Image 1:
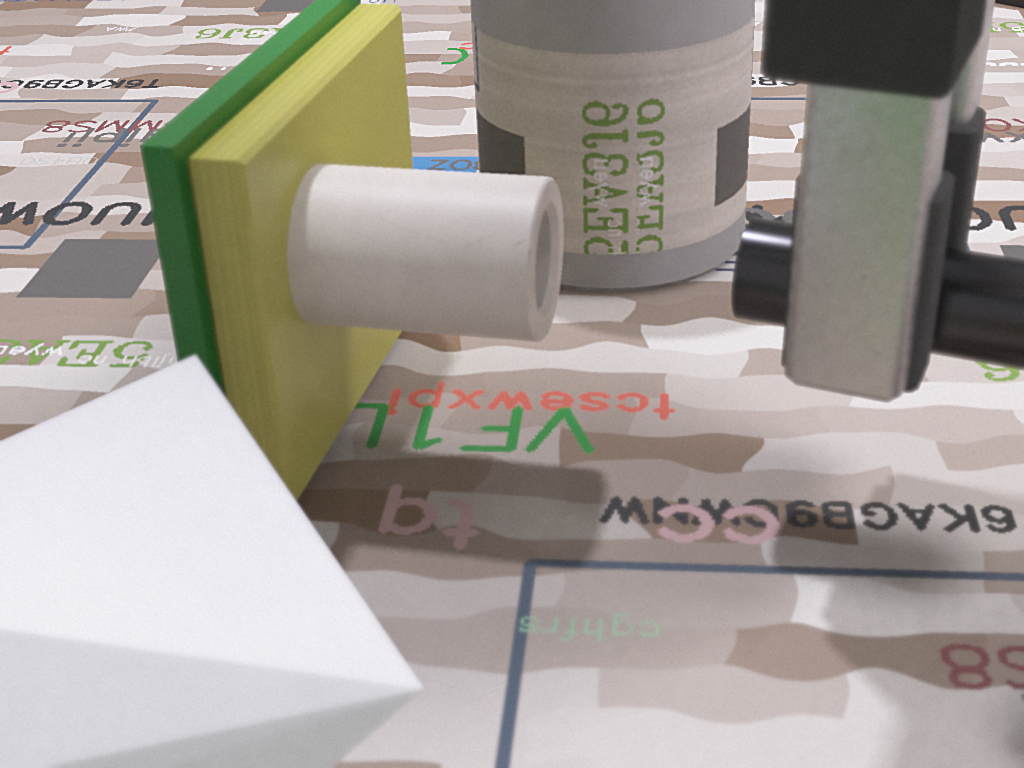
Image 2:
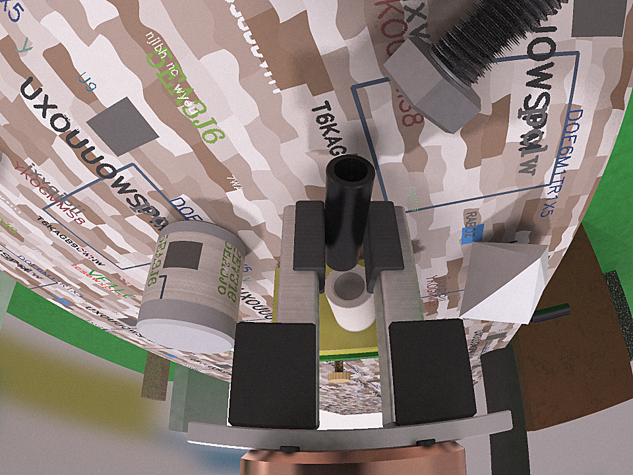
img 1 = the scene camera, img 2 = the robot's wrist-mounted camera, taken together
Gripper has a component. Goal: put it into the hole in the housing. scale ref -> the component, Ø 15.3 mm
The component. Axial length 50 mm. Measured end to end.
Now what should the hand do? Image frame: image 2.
Swing the component's back end 11° left, pivoting on its tip. Move the component 0.09 cm farther from the camera. Then guide it straight in.
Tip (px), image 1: [746, 268]
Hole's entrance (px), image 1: [547, 260]
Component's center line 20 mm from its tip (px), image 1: [881, 290]
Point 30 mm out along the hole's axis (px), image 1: [743, 273]
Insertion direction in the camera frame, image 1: [-0.97, -0.08, 0.22]
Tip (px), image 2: [341, 255]
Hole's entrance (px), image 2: [349, 285]
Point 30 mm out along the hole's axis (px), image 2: [341, 254]
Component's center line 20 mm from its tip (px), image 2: [344, 227]
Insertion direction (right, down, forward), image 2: [0.19, 0.55, 0.81]
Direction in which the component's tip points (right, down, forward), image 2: [0.00, 0.57, 0.82]
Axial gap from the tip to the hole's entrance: 3.05 cm
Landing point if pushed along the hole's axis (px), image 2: [349, 286]
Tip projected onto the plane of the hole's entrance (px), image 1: [547, 254]
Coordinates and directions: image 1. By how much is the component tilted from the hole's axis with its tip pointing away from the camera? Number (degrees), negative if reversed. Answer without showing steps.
+10
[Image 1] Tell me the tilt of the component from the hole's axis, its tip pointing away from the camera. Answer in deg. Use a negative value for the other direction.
+10
